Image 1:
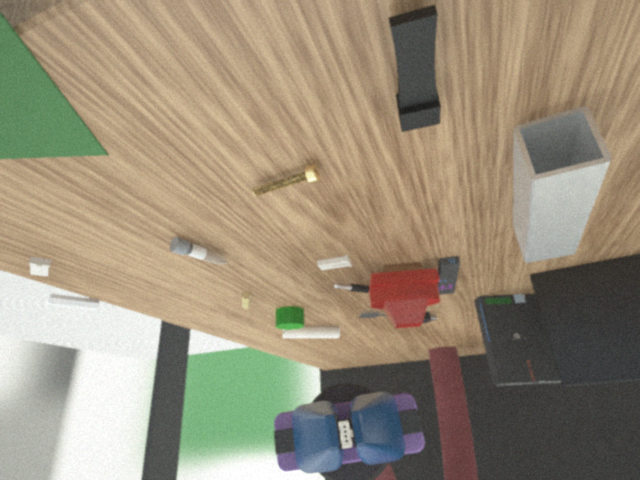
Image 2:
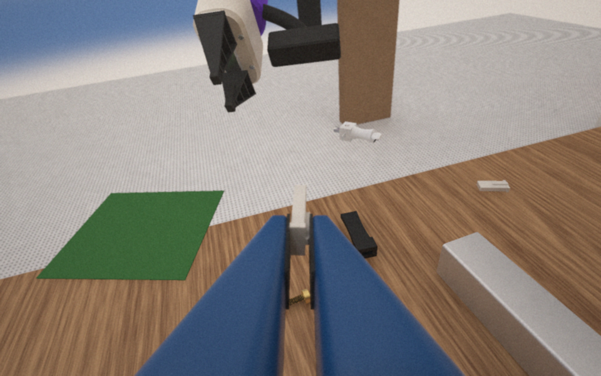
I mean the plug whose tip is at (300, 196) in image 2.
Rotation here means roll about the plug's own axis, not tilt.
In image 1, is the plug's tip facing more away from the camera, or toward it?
toward
